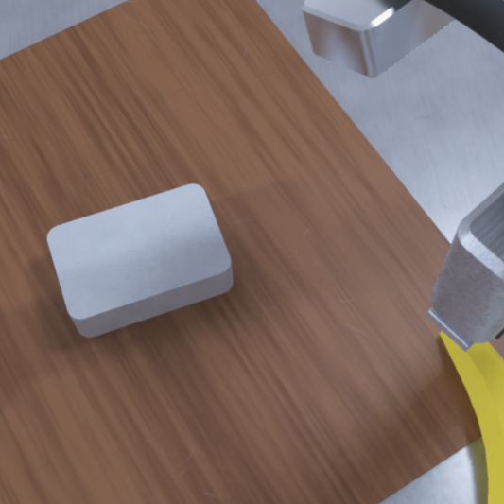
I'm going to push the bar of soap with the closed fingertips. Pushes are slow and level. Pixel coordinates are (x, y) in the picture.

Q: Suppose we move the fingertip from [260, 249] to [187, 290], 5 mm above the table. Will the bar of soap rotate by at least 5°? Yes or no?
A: Yes
